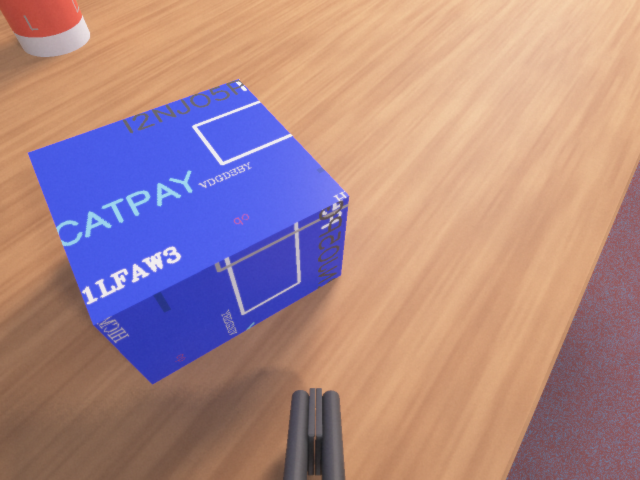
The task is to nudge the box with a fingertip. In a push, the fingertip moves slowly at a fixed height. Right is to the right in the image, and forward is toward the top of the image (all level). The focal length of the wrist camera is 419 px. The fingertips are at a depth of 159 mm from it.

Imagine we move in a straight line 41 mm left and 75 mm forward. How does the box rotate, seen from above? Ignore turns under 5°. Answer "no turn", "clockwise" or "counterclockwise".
counterclockwise
